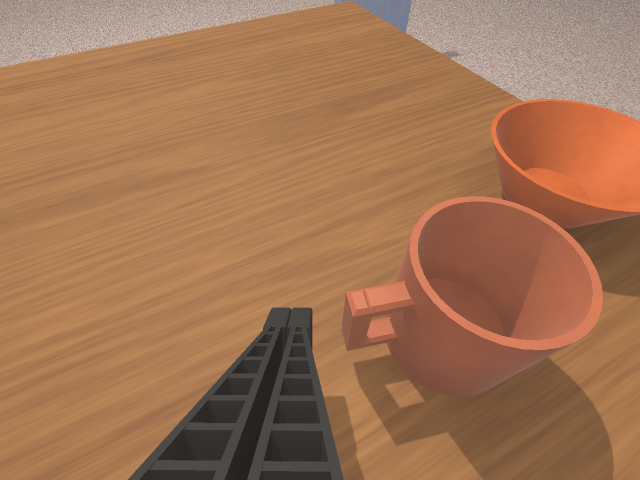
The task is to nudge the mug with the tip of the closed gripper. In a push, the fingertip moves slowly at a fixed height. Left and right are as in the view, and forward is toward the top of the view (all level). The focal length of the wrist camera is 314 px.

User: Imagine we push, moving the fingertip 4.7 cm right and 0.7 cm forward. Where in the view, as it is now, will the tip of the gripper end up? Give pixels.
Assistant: (384, 312)

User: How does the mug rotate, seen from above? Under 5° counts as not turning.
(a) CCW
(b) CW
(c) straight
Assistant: c

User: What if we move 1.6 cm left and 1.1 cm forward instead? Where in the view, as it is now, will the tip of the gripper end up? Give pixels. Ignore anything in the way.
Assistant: (261, 306)

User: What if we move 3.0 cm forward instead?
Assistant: (294, 274)

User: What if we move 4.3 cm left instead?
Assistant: (205, 327)
